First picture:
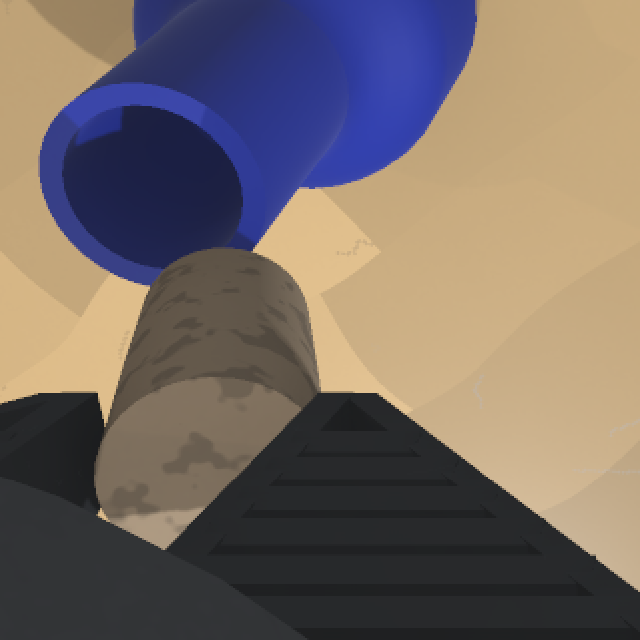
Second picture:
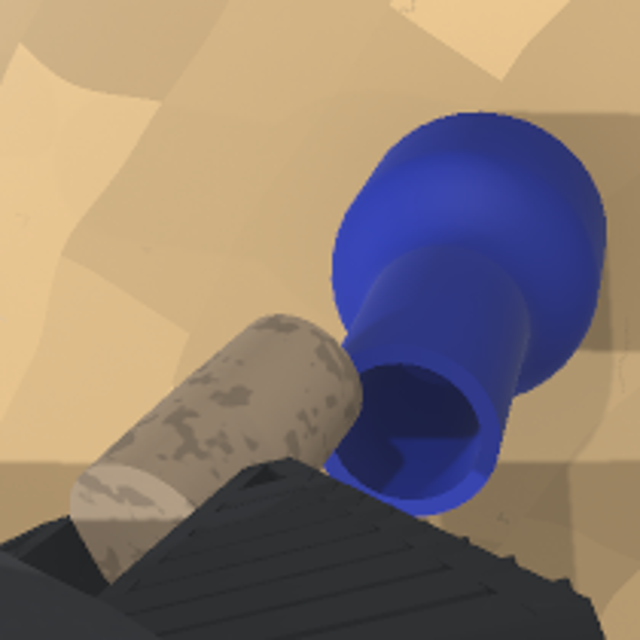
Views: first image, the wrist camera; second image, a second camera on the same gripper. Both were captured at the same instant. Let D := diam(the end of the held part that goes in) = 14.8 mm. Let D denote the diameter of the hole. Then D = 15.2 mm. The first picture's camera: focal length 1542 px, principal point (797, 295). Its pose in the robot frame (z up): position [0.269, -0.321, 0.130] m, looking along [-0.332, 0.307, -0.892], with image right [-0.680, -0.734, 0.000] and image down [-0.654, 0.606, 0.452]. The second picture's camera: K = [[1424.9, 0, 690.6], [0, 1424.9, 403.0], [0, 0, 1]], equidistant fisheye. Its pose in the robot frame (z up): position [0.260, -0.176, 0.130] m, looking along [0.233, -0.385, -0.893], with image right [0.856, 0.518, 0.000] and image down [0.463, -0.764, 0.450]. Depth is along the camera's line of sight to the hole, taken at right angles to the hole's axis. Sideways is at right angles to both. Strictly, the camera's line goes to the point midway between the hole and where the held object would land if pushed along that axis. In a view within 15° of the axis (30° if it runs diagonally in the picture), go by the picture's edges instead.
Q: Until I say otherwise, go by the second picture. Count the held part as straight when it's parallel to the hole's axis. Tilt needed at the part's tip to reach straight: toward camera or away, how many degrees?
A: Away, 13°

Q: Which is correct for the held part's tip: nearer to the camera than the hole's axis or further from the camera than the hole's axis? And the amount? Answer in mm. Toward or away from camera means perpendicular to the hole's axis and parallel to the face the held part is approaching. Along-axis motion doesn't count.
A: Nearer, 3.2 mm

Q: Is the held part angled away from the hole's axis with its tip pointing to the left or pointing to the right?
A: Right

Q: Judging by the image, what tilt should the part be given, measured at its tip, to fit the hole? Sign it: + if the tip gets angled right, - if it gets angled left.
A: -11°
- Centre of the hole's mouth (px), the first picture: (153, 189)
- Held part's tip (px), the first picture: (226, 321)
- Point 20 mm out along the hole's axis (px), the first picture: (51, 295)
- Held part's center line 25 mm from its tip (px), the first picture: (215, 467)
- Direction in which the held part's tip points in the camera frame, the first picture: [-0.29, -0.41, 0.87]
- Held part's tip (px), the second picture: (298, 377)
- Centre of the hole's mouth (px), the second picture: (404, 433)
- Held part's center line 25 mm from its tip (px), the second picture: (155, 536)
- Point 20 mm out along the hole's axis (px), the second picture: (364, 542)
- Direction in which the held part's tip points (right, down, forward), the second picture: [0.27, -0.53, 0.81]
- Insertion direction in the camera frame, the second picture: [0.00, -0.45, 0.89]
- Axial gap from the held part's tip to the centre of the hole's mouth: 4.5 mm
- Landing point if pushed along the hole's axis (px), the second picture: (309, 357)
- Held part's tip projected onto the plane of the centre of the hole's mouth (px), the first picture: (243, 297)

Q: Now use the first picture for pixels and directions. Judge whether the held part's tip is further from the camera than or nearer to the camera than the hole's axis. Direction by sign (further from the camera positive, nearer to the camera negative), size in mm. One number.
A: +3.5

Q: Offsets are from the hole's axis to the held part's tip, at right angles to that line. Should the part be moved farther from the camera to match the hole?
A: No
